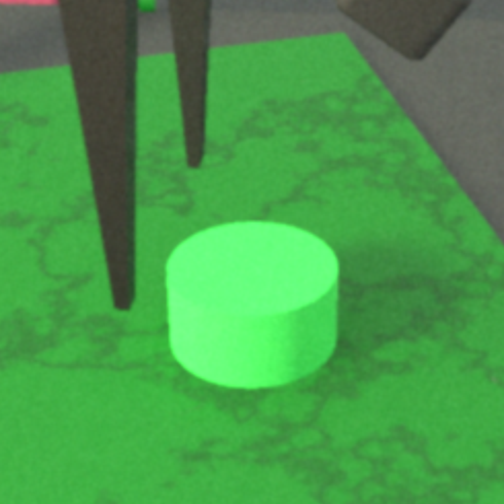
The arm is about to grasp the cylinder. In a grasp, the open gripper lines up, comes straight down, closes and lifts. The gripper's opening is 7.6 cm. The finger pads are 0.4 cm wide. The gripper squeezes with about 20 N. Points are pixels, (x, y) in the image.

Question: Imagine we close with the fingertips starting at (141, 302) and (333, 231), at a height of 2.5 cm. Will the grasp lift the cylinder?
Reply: Yes
